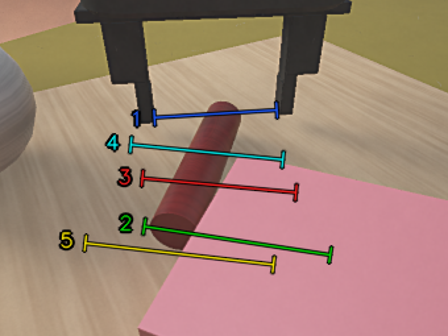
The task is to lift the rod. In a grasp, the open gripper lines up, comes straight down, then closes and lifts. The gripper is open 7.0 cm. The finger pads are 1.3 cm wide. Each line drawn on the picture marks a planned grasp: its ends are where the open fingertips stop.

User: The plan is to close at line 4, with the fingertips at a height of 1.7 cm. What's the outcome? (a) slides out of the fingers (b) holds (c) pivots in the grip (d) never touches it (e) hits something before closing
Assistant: a
